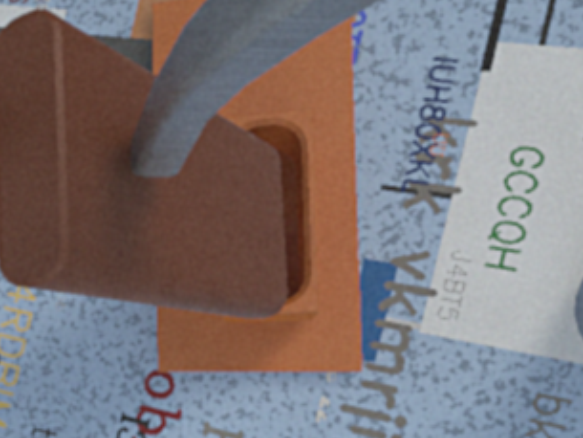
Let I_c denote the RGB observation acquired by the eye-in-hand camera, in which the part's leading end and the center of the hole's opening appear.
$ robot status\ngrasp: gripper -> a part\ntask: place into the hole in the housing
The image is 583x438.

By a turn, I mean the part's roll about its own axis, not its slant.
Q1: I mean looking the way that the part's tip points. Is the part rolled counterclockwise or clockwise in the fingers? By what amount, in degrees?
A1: counterclockwise, 2°
